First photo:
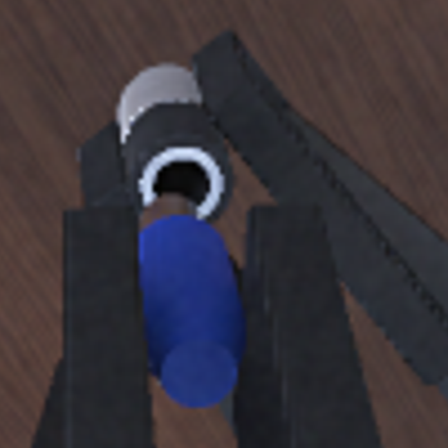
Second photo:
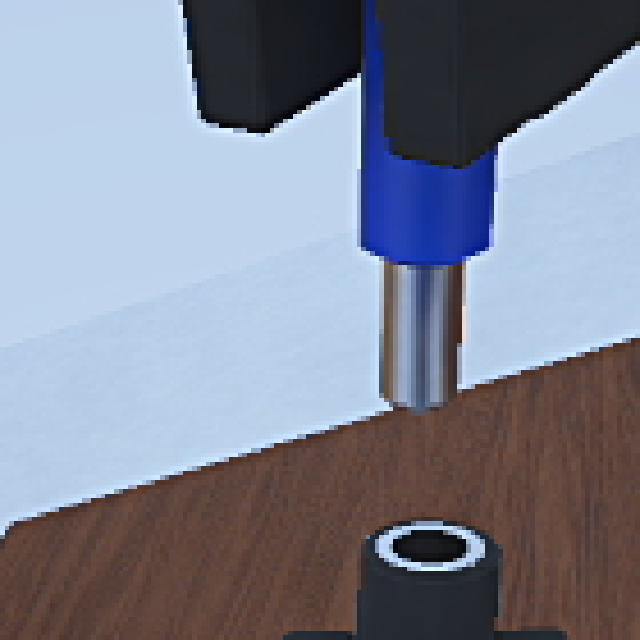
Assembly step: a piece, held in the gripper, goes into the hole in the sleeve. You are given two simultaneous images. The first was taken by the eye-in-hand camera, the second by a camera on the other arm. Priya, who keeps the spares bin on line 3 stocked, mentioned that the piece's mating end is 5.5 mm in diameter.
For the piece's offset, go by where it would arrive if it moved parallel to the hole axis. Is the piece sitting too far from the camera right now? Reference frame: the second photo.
Yes
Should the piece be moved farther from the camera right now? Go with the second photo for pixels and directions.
No
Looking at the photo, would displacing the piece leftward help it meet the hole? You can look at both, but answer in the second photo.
No
